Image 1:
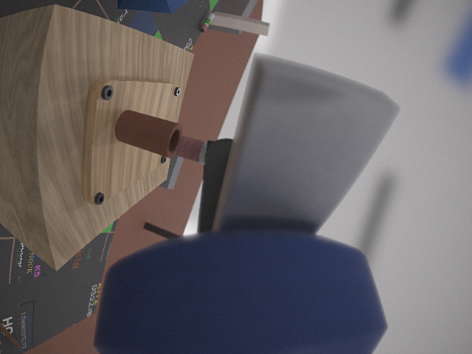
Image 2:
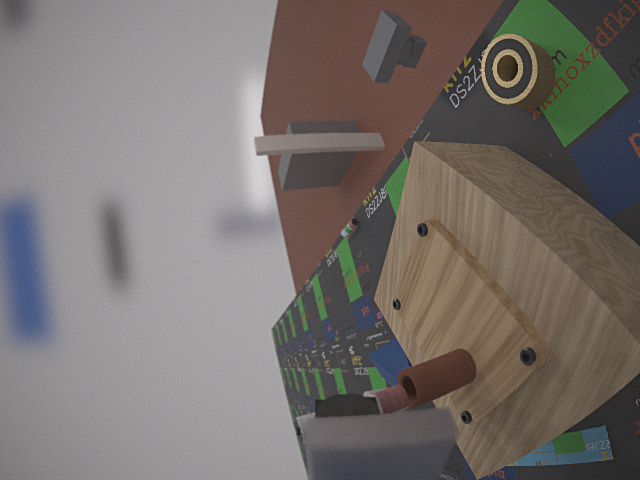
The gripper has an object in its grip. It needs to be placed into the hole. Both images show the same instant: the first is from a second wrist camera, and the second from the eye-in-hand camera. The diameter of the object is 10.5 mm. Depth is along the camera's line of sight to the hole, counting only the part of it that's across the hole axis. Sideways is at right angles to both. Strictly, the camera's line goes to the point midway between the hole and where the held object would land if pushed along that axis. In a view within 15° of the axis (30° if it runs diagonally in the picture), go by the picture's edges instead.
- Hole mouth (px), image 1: [175, 141]
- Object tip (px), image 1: [180, 145]
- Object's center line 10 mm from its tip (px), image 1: [199, 151]
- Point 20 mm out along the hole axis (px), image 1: [212, 153]
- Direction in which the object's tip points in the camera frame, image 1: [-0.95, -0.29, 0.10]
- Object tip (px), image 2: [402, 395]
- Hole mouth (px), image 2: [408, 389]
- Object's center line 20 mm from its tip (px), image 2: [358, 412]
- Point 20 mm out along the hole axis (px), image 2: [365, 404]
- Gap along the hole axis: 4.1 mm
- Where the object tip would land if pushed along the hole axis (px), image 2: [410, 392]
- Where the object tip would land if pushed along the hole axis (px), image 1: [173, 143]
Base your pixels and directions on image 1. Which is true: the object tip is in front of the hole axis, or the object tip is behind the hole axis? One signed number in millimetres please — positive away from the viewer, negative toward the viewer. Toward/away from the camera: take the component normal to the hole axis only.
-1.8
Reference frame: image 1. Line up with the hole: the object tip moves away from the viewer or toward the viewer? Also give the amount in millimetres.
1.8 mm away
